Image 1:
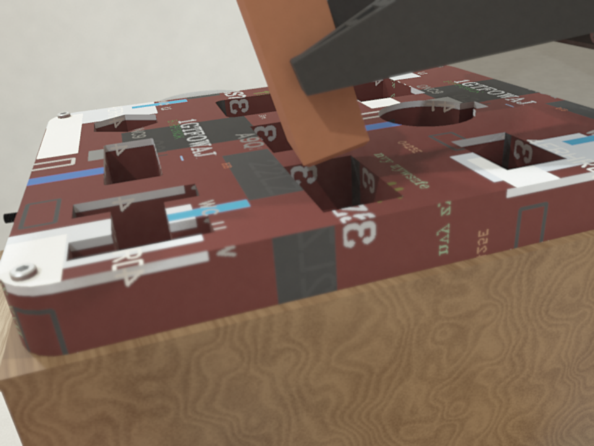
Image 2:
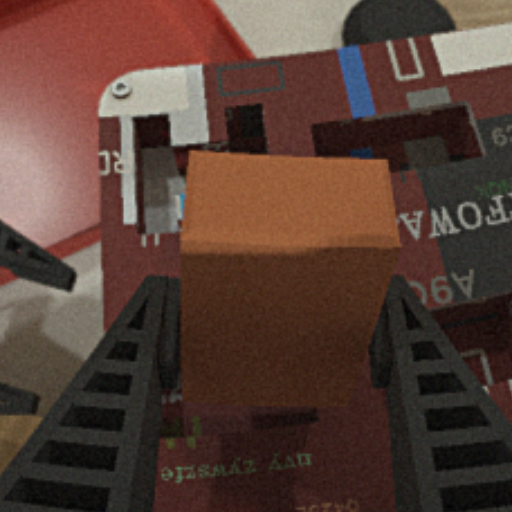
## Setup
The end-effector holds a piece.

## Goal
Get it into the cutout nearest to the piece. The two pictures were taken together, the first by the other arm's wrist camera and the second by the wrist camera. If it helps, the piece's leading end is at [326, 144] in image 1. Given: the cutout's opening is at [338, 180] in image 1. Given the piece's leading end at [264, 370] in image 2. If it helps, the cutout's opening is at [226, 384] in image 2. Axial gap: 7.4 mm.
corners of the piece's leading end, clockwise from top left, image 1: [293, 143], [340, 125], [364, 145], [309, 167]
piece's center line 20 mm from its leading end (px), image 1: [300, 69]
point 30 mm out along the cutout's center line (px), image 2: [212, 345]
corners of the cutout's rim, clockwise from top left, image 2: [138, 344], [303, 326], [319, 422], [145, 440]
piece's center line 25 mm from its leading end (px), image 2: [275, 298]
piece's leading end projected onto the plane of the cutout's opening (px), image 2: [265, 378]
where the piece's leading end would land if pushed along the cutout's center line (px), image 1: [327, 171]
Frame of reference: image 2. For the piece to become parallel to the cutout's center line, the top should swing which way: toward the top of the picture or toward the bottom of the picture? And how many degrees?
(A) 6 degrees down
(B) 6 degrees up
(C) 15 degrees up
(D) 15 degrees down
D
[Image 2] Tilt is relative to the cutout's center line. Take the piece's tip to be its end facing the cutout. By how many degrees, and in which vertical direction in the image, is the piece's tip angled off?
15° down
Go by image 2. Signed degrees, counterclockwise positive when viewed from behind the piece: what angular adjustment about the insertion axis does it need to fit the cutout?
+8
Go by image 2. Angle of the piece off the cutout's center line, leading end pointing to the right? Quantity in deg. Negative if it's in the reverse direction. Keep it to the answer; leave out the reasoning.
-5
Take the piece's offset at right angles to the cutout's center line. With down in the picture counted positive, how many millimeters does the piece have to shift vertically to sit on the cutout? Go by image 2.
1 mm
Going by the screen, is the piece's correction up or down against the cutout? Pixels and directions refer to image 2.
The correction is down on the screen.
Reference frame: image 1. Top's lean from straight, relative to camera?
2° away from the camera.
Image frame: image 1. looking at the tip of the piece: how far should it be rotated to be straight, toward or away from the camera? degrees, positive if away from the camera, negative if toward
+2°
